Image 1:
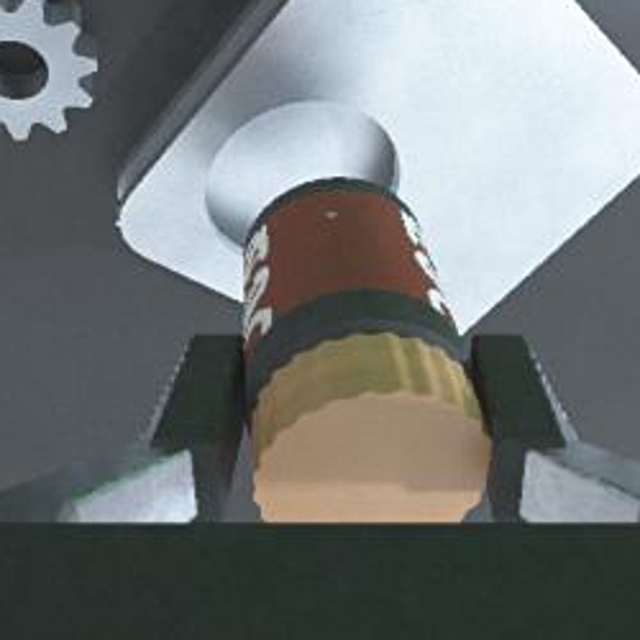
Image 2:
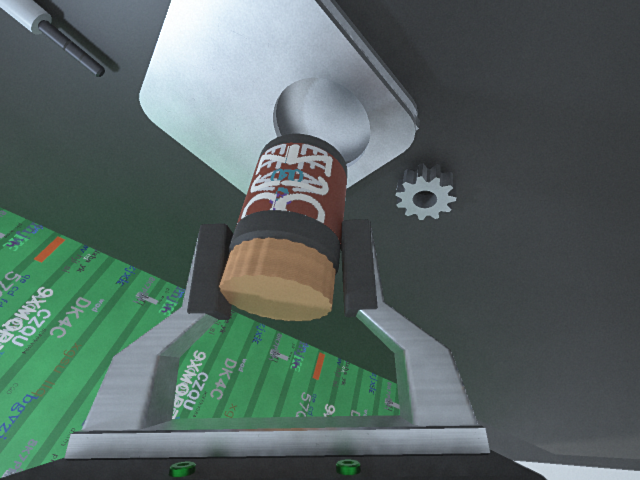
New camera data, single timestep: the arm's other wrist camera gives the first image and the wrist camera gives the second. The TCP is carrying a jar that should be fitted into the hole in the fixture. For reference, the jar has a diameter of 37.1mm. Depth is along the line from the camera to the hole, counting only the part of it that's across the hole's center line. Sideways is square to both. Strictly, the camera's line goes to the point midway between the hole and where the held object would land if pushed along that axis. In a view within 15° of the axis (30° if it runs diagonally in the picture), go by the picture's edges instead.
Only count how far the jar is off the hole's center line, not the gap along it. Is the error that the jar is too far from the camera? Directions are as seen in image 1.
No
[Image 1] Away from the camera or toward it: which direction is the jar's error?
Toward the camera.
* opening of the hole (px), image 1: (305, 190)
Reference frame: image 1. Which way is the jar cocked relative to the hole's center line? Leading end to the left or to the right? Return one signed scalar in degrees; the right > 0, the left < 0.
+7
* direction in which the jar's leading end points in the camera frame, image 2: [0.12, -0.83, 0.55]
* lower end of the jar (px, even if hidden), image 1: (333, 251)
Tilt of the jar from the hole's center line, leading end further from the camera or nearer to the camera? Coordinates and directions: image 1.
further
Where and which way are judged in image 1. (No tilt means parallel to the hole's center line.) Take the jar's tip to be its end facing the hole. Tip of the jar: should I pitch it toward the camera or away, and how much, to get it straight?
Toward, 8°
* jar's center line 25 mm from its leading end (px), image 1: (347, 327)
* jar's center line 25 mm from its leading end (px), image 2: (294, 214)
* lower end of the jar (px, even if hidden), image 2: (303, 167)
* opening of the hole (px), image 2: (320, 130)
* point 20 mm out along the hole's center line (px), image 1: (326, 242)
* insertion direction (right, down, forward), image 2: [0.27, -0.75, 0.61]
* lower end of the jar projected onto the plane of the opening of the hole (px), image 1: (305, 182)
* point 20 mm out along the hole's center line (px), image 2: (307, 154)
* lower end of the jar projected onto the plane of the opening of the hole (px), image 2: (320, 134)
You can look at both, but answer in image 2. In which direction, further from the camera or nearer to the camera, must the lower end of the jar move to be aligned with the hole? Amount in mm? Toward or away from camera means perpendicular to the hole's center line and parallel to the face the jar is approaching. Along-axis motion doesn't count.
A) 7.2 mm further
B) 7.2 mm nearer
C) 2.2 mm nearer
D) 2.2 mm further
C
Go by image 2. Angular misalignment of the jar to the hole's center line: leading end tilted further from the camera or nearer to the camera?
nearer
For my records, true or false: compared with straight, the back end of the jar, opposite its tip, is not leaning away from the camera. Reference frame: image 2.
False
